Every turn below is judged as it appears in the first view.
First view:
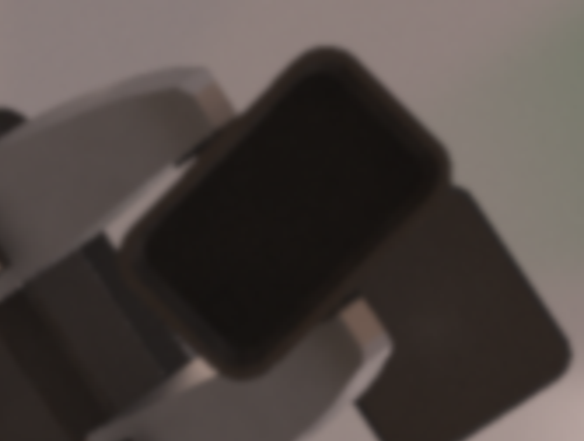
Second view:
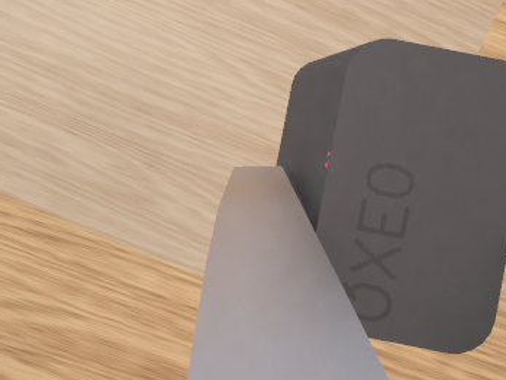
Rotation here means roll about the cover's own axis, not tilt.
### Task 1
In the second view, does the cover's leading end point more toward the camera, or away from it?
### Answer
Away

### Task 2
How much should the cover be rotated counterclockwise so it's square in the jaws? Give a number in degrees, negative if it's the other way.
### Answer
-11

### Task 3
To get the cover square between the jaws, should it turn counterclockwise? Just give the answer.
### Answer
No
